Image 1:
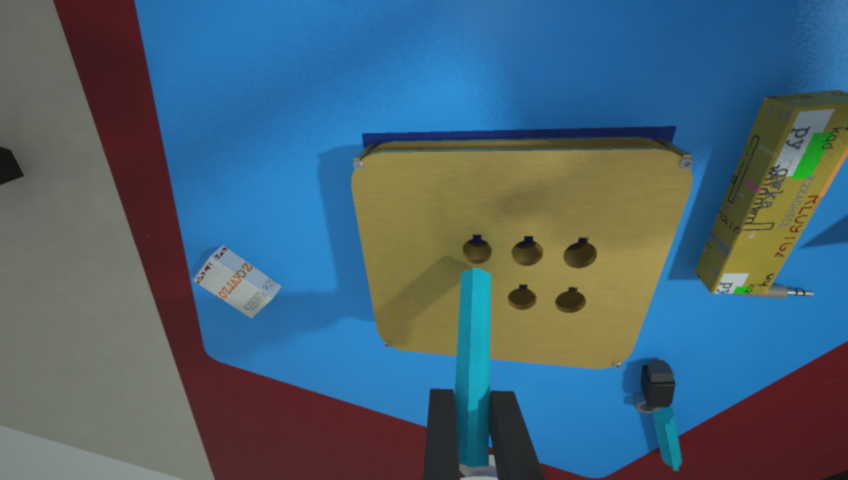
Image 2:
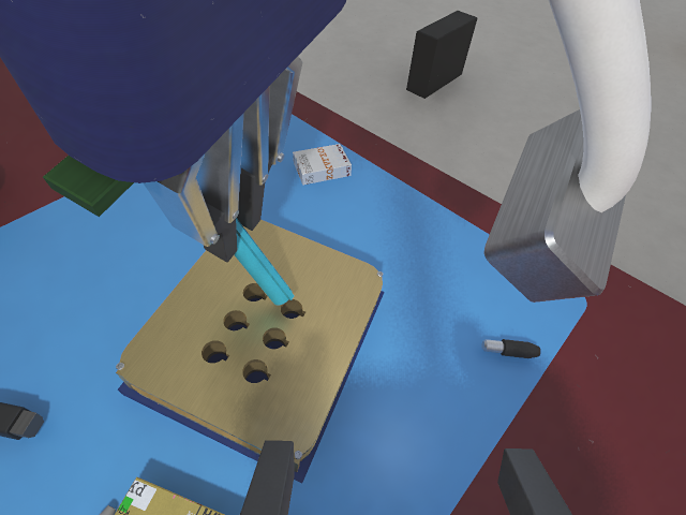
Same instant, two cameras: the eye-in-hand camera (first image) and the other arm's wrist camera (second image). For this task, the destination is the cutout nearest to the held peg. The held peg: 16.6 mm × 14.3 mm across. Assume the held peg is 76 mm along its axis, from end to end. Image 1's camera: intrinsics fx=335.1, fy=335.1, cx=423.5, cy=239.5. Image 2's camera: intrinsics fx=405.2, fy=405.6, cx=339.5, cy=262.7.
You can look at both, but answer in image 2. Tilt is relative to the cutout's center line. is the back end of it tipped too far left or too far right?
left
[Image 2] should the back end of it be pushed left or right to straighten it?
right
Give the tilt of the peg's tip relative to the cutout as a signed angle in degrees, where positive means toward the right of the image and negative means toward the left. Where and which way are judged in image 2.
+30°
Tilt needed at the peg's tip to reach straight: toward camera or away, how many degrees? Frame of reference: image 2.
Away, 16°
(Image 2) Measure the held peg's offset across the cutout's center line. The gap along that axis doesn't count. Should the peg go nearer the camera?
Yes
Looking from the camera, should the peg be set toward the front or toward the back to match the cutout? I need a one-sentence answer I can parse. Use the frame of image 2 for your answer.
It should be set toward the front.
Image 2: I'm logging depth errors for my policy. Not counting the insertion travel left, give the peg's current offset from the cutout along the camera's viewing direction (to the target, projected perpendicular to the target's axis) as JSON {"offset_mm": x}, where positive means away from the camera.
{"offset_mm": 3}
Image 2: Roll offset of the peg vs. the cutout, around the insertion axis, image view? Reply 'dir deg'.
cw 4
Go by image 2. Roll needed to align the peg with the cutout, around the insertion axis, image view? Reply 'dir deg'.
ccw 4
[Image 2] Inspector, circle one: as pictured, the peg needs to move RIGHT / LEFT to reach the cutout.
Right
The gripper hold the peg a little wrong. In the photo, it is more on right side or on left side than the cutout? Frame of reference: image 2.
Left side
